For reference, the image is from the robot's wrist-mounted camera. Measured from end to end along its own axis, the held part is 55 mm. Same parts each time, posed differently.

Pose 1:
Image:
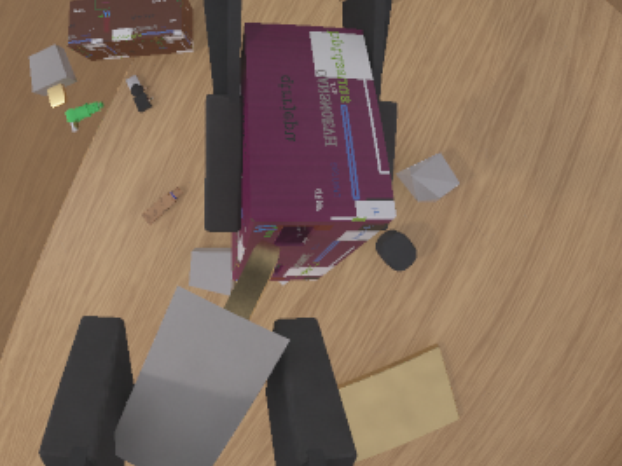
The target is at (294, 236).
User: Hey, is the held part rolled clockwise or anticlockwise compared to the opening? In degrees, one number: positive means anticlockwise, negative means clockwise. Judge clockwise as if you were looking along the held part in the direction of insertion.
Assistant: 4

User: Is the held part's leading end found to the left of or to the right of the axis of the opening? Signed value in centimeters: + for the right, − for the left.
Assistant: -0.60

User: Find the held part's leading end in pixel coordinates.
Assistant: (269, 250)

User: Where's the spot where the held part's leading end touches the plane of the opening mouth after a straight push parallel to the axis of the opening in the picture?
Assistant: (269, 237)

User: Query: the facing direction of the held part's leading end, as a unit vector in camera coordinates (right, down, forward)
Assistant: [0.45, -0.83, 0.35]

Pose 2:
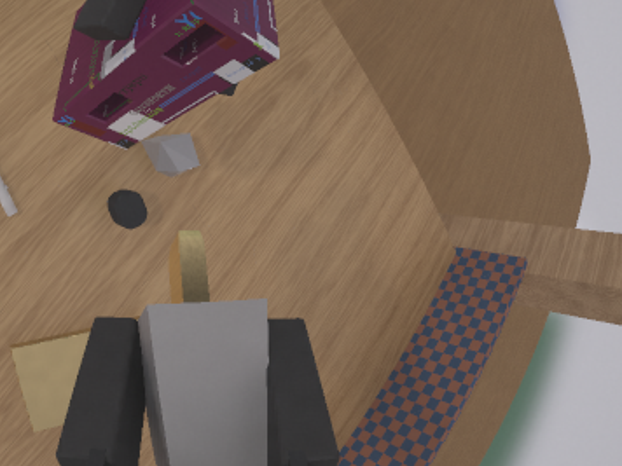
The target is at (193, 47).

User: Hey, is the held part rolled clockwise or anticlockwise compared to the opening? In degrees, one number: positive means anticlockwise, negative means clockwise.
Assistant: 30

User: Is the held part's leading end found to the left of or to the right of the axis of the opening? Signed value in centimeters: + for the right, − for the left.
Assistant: -0.12

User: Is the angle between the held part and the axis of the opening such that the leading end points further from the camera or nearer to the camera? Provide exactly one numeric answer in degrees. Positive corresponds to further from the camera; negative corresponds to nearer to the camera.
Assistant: 1

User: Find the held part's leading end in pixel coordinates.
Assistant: (184, 238)

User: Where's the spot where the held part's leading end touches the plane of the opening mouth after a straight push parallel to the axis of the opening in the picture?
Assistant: (188, 71)

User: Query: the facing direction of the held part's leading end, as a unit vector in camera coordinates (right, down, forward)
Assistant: [-0.11, -0.90, 0.42]

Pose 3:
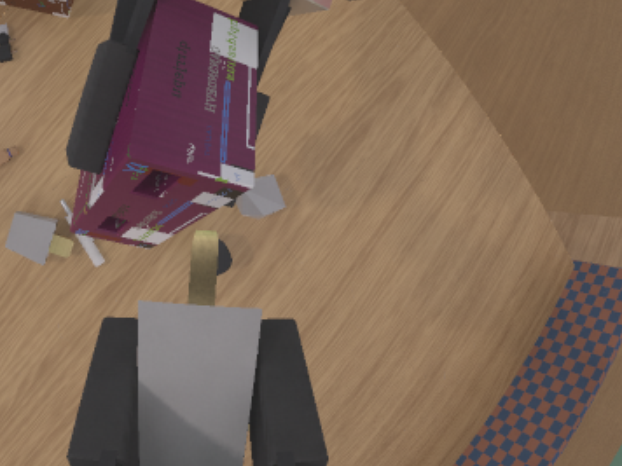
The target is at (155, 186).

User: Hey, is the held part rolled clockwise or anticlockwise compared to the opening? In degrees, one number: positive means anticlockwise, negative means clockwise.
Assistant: 26

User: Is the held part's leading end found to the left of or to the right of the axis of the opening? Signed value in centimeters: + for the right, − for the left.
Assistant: 1.37

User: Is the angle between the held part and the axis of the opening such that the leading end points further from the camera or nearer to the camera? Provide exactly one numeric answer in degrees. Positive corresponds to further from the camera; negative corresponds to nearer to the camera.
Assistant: 0

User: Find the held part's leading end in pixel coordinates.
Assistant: (206, 238)

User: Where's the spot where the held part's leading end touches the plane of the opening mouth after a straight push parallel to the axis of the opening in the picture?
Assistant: (210, 187)

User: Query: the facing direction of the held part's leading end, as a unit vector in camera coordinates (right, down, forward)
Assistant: [0.05, -0.91, 0.41]

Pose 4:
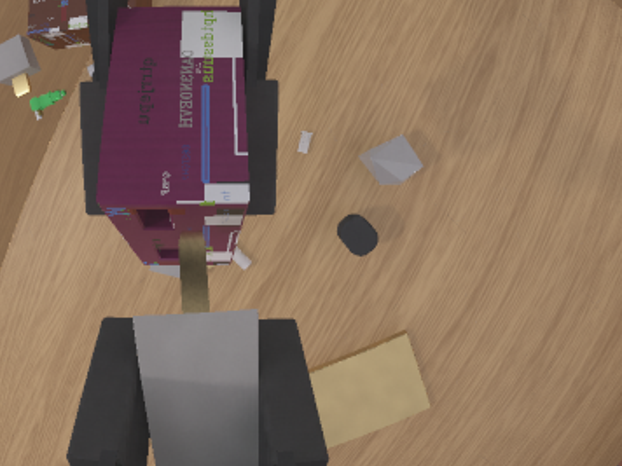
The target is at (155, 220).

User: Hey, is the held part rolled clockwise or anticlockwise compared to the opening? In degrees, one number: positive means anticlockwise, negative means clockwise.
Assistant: 0

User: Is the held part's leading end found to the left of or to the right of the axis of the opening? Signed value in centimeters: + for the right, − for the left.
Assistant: 0.88

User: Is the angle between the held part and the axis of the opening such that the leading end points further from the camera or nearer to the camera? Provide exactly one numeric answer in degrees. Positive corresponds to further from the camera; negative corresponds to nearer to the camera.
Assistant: -1

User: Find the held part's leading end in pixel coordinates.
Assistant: (192, 237)

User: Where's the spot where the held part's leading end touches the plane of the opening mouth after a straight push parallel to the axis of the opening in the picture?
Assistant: (192, 220)

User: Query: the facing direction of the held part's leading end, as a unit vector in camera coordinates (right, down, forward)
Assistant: [-0.08, -0.94, 0.34]

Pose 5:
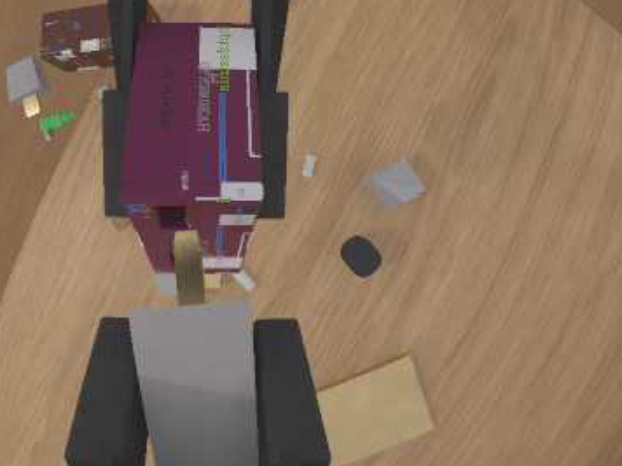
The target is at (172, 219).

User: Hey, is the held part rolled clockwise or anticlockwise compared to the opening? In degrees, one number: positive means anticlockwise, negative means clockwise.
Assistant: 2

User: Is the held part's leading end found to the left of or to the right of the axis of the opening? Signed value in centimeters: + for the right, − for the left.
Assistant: 0.38

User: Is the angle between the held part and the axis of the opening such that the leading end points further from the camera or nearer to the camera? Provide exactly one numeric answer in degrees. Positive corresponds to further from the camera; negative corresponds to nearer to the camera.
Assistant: 0

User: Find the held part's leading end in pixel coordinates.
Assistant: (187, 238)

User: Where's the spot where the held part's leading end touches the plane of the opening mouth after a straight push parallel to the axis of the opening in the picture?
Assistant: (188, 214)

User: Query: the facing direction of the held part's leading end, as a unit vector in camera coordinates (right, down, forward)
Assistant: [-0.11, -0.91, 0.41]

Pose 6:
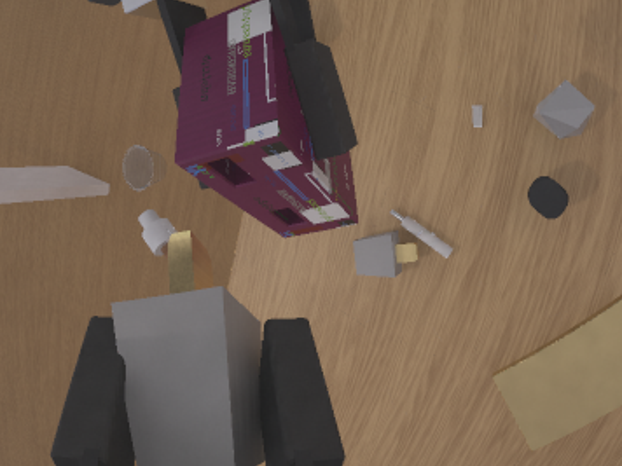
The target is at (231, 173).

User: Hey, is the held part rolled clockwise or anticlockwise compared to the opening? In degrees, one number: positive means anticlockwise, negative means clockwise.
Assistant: -16

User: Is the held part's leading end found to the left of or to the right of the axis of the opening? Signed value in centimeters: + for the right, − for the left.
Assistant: -1.09

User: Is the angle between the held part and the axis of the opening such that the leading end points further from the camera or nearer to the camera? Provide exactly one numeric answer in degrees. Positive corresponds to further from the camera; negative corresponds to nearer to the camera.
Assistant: 5

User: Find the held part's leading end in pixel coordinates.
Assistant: (189, 241)

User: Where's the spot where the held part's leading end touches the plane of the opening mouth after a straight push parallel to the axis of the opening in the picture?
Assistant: (193, 151)

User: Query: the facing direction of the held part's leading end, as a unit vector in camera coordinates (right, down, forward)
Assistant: [-0.10, -0.85, 0.52]

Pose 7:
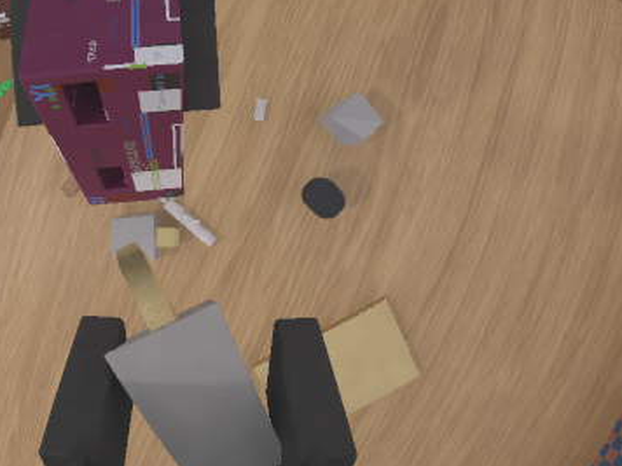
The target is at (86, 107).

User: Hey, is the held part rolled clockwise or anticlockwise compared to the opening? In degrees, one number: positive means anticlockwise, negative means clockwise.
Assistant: 2

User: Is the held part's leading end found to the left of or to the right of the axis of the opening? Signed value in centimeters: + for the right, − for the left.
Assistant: 0.87

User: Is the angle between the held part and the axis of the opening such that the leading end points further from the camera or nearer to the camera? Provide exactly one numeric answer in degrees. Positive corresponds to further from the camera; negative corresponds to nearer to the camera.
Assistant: -4

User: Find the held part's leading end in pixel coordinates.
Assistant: (129, 248)

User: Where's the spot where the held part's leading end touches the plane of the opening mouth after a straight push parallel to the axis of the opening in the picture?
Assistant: (123, 142)

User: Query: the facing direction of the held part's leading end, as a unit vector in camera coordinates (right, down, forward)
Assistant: [-0.45, -0.87, 0.18]
